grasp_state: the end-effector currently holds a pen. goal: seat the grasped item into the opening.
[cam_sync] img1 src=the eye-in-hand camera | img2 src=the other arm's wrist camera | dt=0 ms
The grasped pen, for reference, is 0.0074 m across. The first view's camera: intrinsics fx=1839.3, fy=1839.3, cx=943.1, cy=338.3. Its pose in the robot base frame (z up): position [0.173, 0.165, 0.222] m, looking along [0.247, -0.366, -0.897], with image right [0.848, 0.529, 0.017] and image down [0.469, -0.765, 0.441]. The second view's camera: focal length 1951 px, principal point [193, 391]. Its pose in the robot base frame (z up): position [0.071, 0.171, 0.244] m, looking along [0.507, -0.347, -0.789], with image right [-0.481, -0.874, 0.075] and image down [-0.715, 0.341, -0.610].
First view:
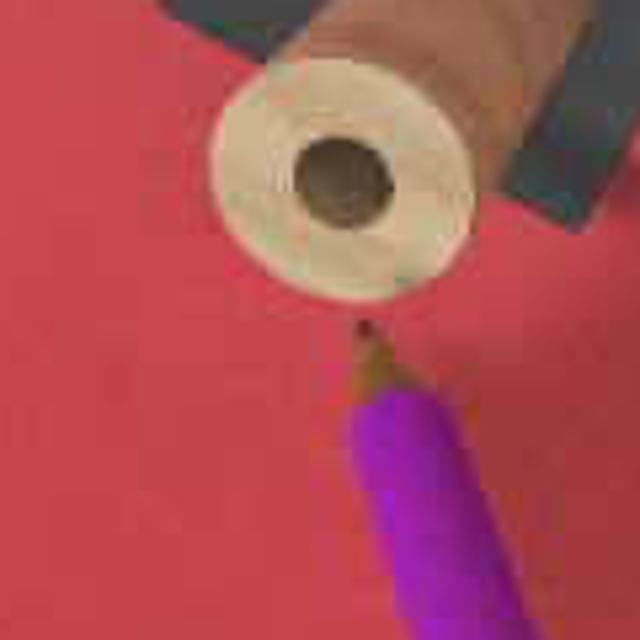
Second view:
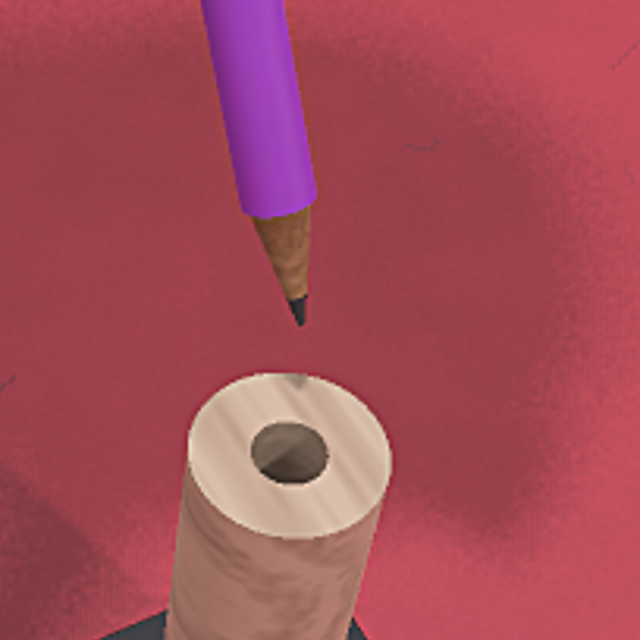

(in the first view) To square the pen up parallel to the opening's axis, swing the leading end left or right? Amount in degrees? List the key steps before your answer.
Leading end at [361, 320]
30 mm back along its center line: [455, 585]
If it were straight, that would be at [230, 533]
The difference has a component of 196.1 px right
At about 16.08 px/mm, that's 196.1 / 16.08 = 12.2 mm
Its rear end leans asin(12.2 / 30) = 24° that way, so its leading end points left
Answer: right, 24°
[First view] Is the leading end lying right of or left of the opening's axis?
right
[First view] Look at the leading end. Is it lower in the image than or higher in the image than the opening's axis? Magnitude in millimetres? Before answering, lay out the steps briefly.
Leading end at [361, 320], opening at [343, 183]
Gap along the axis ≈ 11.5 mm
Pushed straight in, it lands at [399, 259]
Its miss has a component of 77.2 px down in the image
Scale that way ≈ 11.65 px/mm
Offset = 77.2 / 11.65 = 6.6 mm
Answer: lower, 6.6 mm
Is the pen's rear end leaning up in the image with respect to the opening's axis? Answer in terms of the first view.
no
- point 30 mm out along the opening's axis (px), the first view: [215, 352]
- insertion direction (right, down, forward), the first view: [-0.02, -0.44, 0.90]
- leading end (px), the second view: [301, 323]
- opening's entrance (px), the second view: [289, 452]
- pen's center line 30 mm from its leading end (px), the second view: [248, 39]
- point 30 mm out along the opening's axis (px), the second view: [327, 256]
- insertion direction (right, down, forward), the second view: [-0.07, 0.61, 0.79]
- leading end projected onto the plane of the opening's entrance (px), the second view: [288, 394]
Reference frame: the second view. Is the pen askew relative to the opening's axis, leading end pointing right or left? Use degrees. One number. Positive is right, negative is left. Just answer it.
19
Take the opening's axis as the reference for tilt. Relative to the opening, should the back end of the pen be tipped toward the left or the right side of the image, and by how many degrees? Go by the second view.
Toward the right side, 19 degrees
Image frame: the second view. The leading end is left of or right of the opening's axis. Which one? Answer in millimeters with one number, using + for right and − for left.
-1.3
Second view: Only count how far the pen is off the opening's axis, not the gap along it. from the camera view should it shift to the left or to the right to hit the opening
to the right
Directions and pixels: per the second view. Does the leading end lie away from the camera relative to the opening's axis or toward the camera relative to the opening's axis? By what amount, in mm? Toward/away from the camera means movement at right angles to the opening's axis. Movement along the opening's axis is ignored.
away, 7.4 mm
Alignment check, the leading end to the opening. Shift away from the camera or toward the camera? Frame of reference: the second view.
toward
